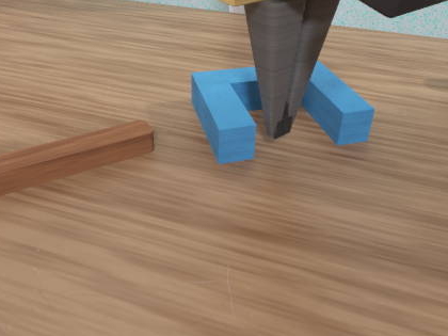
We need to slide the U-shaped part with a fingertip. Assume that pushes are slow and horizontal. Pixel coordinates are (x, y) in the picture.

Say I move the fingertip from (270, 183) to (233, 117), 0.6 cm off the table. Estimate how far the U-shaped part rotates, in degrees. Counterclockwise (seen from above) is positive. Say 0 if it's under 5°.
-25
